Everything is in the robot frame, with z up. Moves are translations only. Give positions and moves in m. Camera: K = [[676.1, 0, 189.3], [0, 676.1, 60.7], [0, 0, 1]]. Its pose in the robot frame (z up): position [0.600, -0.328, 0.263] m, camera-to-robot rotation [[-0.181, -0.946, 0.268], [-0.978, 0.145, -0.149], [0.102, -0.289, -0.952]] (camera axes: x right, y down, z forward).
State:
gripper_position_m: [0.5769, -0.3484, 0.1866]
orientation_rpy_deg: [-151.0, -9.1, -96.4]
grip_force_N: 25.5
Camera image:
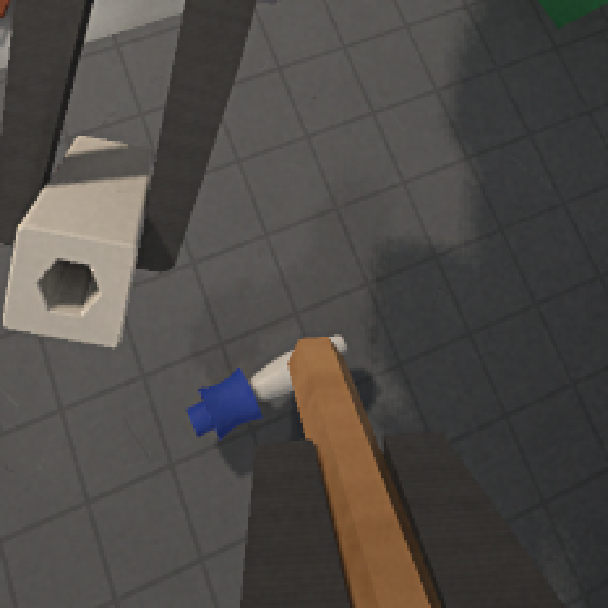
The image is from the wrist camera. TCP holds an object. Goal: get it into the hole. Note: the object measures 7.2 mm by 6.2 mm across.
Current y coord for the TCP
-0.3484
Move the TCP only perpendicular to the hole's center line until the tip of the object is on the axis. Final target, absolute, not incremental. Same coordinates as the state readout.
[0.5887, -0.3181, 0.1862]
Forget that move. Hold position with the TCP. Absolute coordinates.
[0.5769, -0.3484, 0.1866]
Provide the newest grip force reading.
25.5 N
